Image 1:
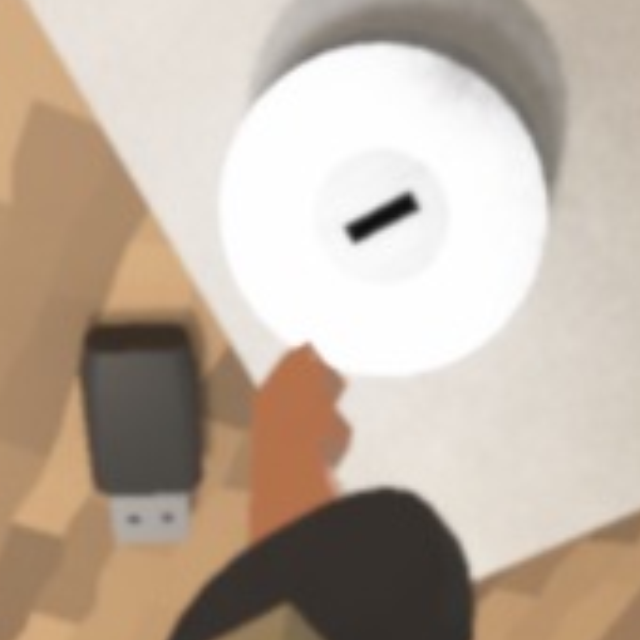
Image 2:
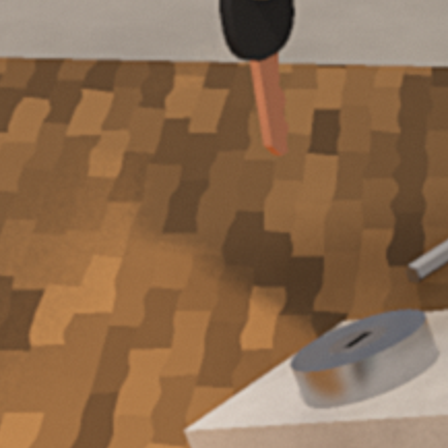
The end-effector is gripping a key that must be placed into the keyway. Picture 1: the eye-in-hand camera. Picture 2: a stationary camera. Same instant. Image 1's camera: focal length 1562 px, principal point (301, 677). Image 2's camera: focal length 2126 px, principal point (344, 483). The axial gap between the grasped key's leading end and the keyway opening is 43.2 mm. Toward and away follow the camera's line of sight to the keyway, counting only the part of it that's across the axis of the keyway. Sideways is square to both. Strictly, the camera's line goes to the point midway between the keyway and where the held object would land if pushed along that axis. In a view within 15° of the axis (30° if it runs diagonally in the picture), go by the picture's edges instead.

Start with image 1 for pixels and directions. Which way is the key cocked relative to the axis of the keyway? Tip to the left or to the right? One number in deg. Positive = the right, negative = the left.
-12
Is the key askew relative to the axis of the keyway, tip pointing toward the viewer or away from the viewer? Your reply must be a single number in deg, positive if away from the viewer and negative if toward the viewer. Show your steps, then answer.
Tip at (305, 355)
20 mm back along its center line: (306, 527)
If it were straight, that would be at (258, 466)
The difference has a component of 42.7 px away from the viewer
At about 14.5 px/mm, that's 42.7 / 14.5 = 2.9 mm
Its rear end leans asin(2.9 / 20) = 8° that way, so its tip points toward the viewer
Final answer: -8
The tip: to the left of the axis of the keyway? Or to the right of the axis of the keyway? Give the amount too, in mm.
1.6 mm left
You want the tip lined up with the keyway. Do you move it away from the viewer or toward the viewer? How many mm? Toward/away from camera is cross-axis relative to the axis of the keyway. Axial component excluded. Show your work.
Image 1: tip at (305, 355), keyway at (381, 218)
Image 2: tip at (280, 153), keyway at (357, 340)
Let g be the gap along the axis, d the offset away from image 1's camera, and s the offset to the right in image 1
s ≈ -1.6 mm
In image 1 it looks 10.8 mm out along the axis: 0.27 g + 0.96 d + 0.02 s = 10.8
In image 2 it looks 42.1 mm out along the axis: 0.97 g - 0.26 d - 0.03 s = 42.1
Solving: g = 43.1 mm, d = -0.8 mm
Final answer: 0.8 mm away
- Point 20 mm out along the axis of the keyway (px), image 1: (357, 280)
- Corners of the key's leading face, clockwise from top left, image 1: (284, 352), (309, 336), (327, 358), (301, 373)
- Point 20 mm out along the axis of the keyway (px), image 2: (325, 254)
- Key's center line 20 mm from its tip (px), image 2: (266, 60)
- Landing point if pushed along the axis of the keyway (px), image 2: (351, 341)
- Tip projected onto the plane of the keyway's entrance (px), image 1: (370, 200)
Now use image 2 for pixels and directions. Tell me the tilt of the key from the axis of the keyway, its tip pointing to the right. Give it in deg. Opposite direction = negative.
-11
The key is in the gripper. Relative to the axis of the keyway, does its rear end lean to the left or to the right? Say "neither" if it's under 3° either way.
Right
